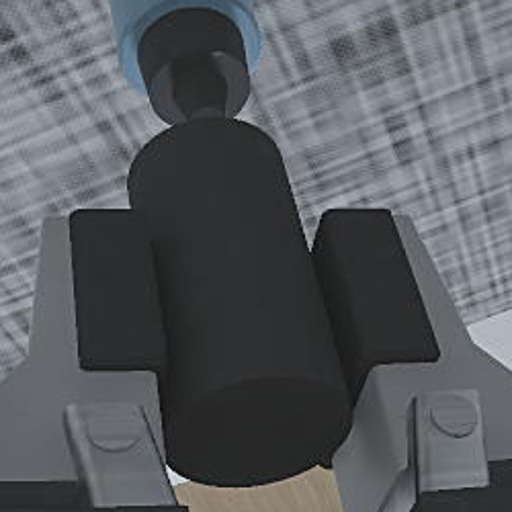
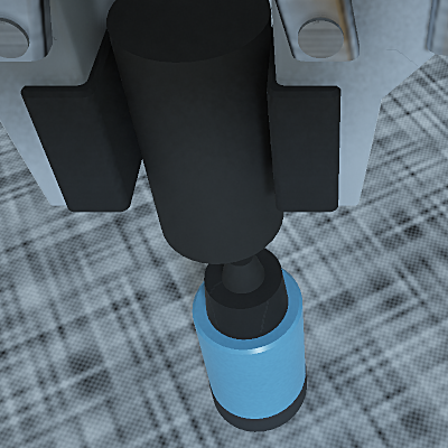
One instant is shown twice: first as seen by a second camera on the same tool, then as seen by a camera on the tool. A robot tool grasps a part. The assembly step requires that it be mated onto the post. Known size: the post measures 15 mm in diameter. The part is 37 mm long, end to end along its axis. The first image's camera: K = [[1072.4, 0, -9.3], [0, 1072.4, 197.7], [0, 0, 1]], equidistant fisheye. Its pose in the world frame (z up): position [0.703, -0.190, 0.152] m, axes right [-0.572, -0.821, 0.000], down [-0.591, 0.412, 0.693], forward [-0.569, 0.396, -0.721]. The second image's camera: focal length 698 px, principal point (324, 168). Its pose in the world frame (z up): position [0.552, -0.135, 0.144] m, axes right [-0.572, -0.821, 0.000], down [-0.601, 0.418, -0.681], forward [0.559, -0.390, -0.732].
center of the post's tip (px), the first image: (207, 120)
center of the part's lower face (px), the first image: (205, 177)
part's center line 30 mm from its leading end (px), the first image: (246, 377)
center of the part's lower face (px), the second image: (222, 215)
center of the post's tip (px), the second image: (240, 255)
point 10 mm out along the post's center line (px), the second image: (234, 217)
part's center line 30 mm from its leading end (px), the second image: (197, 61)
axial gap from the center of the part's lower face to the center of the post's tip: 11 mm
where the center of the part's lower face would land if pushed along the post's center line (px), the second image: (229, 255)
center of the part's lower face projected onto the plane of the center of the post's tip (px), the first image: (193, 120)
